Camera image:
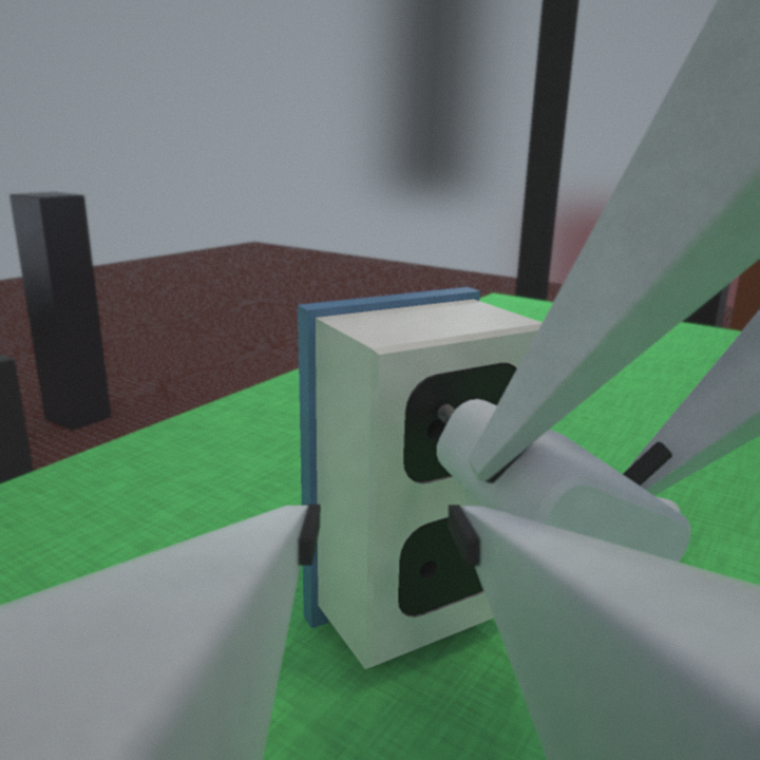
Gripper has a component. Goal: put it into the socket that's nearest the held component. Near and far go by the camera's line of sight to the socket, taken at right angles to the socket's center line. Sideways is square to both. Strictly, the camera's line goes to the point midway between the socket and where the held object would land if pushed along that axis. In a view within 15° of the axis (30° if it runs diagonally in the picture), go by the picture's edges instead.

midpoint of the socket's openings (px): (465, 423)
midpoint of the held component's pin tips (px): (473, 423)
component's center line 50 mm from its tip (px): (584, 514)
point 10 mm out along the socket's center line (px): (488, 436)
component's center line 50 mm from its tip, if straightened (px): (621, 510)

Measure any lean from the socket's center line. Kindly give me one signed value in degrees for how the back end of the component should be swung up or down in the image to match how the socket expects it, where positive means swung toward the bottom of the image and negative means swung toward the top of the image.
-5°

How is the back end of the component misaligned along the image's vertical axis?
Tilted down

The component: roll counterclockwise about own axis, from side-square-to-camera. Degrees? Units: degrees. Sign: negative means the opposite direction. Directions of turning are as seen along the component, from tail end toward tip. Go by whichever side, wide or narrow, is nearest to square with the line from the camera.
14

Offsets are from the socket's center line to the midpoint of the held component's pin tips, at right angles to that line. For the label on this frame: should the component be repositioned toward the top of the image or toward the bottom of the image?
Bottom

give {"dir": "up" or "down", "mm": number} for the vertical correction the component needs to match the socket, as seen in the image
{"dir": "down", "mm": 1}

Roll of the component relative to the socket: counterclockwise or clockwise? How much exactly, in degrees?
clockwise, 27°

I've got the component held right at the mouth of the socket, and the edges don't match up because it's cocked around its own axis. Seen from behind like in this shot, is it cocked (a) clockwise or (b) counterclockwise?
a

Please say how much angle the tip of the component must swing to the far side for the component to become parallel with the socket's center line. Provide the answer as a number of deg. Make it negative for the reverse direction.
-10
